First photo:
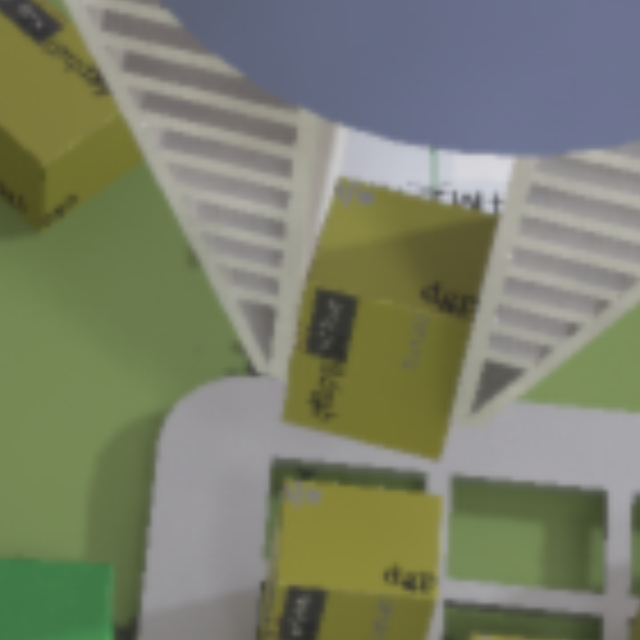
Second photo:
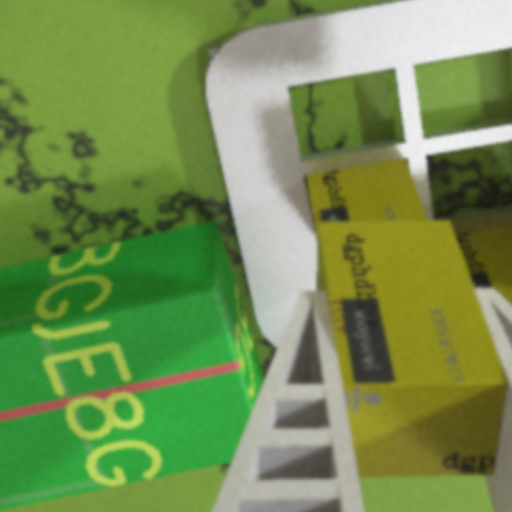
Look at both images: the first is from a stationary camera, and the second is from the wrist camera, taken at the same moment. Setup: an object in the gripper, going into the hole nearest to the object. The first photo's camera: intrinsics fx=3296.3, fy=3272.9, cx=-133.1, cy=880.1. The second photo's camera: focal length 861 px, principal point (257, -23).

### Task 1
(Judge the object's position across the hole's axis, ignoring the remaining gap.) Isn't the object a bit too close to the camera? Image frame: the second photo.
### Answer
No
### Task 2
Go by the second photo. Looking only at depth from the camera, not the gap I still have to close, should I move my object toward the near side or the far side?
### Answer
Toward the near side.
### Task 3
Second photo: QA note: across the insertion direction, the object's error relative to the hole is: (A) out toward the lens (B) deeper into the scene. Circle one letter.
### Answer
B
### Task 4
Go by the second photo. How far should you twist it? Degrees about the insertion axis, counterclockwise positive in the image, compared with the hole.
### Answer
+11
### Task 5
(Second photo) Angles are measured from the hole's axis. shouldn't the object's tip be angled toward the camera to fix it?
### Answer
no
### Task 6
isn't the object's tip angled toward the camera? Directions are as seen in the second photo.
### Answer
yes
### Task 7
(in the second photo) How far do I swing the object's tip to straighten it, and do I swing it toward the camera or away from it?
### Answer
3°, away from the camera
